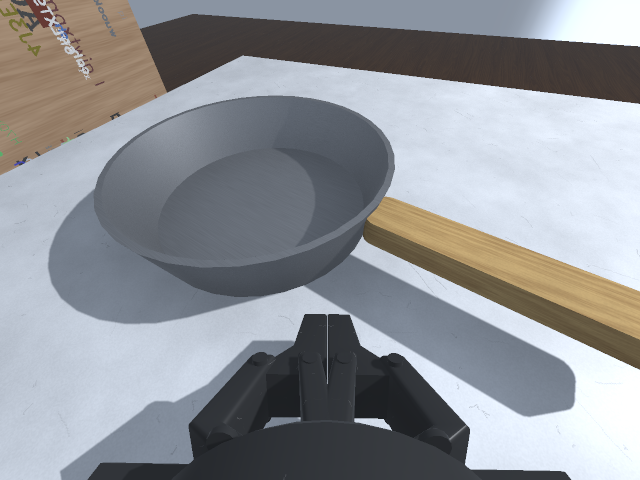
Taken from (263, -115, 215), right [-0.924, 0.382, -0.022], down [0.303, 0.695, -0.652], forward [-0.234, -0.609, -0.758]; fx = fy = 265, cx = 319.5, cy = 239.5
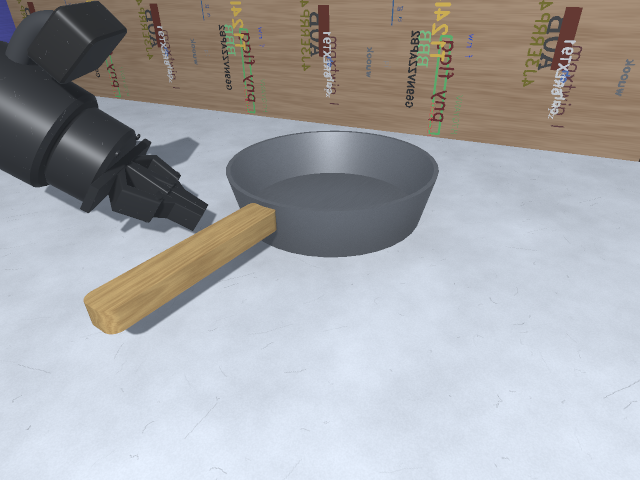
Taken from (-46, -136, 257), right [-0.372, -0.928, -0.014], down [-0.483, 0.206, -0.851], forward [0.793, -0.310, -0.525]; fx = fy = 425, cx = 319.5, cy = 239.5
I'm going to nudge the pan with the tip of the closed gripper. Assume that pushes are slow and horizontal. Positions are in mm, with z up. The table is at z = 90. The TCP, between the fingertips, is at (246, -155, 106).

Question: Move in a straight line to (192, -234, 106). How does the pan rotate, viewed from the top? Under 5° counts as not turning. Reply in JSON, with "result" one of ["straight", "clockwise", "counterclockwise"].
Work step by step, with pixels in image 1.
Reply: The push goes from (327, 330) to (354, 189).
In image 1, it goes mostly up.
The center of mass is at (270, 194).
The push's line passes right of the center of mass.
Pushing up, right of the center of mass, turns it counterclockwise.
Answer: {"result": "counterclockwise"}

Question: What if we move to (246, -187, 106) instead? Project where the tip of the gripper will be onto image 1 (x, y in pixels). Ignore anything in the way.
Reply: (300, 271)

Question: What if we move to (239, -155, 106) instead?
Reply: (342, 324)

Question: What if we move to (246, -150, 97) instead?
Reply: (331, 349)
